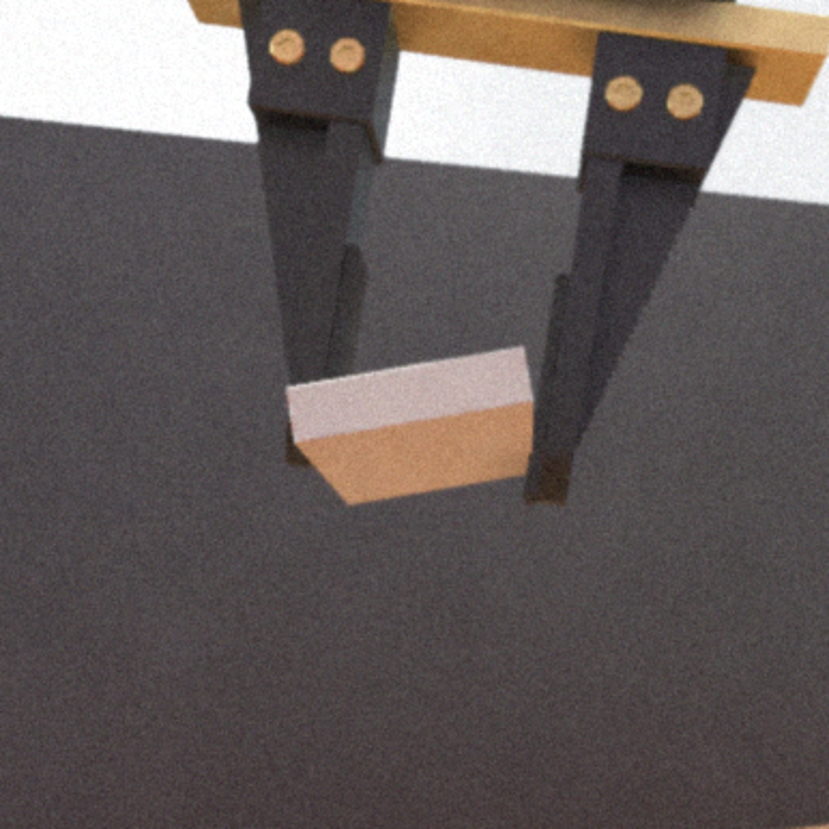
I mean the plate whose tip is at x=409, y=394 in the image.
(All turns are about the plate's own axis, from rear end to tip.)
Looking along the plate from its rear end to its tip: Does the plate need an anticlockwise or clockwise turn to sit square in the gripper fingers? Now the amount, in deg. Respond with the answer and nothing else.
anticlockwise, 18°
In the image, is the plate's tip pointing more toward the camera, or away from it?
toward
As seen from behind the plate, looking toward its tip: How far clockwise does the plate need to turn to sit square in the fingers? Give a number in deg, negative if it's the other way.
-18
